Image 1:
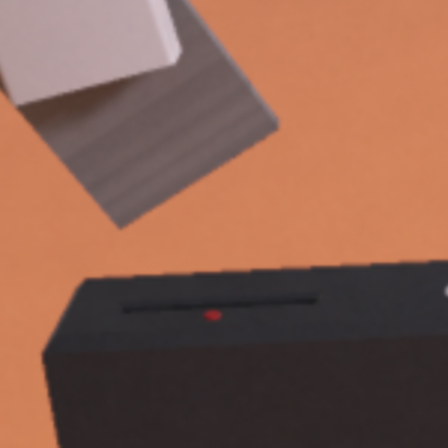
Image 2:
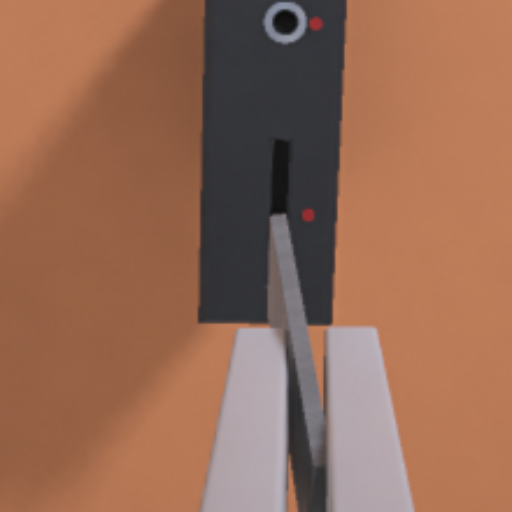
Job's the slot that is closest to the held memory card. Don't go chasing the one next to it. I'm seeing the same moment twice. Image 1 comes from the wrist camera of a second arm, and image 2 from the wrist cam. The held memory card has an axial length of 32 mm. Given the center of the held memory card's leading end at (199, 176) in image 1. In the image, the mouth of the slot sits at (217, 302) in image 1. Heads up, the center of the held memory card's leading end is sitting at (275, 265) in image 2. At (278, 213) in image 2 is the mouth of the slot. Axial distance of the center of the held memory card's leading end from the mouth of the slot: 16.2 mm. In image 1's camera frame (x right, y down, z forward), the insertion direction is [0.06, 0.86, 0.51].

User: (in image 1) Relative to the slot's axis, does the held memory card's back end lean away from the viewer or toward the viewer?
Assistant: toward
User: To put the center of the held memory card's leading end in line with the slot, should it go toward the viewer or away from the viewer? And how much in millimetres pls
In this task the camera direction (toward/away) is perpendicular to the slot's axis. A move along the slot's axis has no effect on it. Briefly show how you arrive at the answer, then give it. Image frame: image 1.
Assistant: Image 1: leading end at (199, 176), slot at (217, 302)
Image 2: leading end at (275, 265), slot at (278, 213)
Let g be the gap along the axis, d the offset away from image 1's camera, and s the offset to the right in image 1
s ≈ -0.2 mm
In image 1 it looks 15.1 mm out along the axis: 0.93 g + 0.35 d = 15.1
In image 2 it looks 0.0 mm across the axis (right is positive): -0.98 d - 0.2 s = 0.0
Solving: g = 16.2 mm, d = 0.0 mm
So: 0.0 mm
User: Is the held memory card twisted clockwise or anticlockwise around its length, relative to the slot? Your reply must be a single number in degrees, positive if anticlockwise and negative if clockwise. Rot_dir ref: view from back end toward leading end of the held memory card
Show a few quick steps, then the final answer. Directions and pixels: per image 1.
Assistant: Across its leading end, its midline runs from (120, 226) to (280, 125)
Matched to the slot, that would run from (121, 224) to (280, 127)
So it's rolled about 2° anticlockwise
So: 2
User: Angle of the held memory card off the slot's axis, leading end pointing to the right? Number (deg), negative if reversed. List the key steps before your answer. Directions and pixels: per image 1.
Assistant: Leading end at (199, 176)
10 mm back along its center line: (148, 113)
If it were straight, that would be at (188, 94)
The difference has a component of 42.4 px to the left
At about 8.52 px/mm, that's 42.4 / 8.52 = 5.0 mm
Its back end leans asin(5.0 / 10) = 30° that way, so its leading end points to the right
So: 30
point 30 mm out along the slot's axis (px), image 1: (185, 61)
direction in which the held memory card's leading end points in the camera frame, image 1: [0.53, 0.62, 0.57]
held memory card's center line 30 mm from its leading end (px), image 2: (314, 492)
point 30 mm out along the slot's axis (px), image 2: (272, 319)
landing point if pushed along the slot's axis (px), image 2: (278, 214)
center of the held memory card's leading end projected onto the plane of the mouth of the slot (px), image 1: (216, 302)
